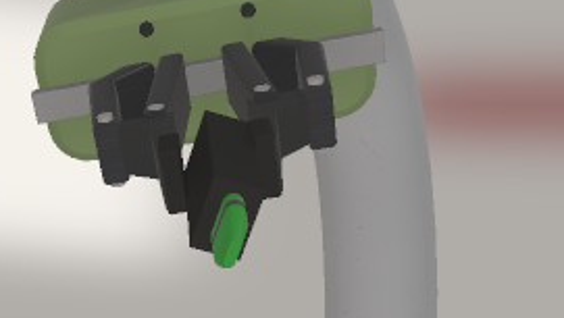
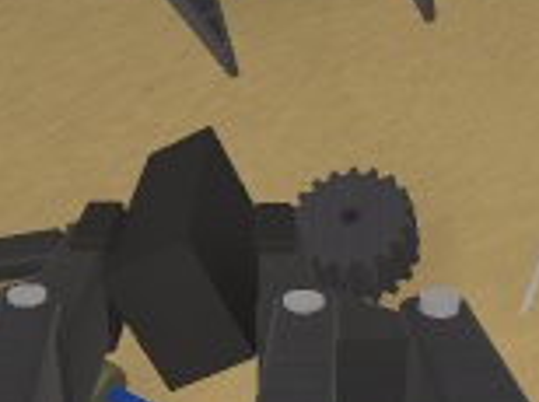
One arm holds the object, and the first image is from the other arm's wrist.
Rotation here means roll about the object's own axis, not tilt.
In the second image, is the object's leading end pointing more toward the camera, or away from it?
Away
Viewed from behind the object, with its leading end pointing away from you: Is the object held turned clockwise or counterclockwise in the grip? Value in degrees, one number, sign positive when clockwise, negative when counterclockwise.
-26.6
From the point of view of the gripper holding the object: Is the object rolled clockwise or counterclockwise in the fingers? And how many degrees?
Counterclockwise, 26.6°
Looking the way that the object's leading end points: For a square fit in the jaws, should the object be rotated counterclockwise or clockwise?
Clockwise
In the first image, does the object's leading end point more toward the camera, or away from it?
Toward
